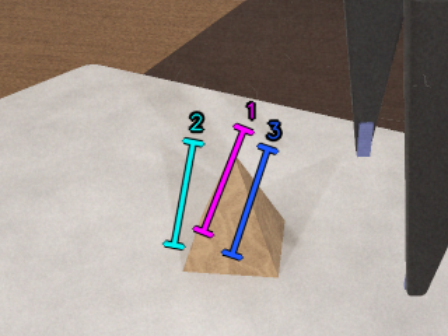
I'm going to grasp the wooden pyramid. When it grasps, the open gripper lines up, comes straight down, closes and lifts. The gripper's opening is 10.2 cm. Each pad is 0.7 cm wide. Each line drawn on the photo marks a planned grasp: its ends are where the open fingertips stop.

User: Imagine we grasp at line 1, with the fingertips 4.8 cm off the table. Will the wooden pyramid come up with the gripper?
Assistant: Yes
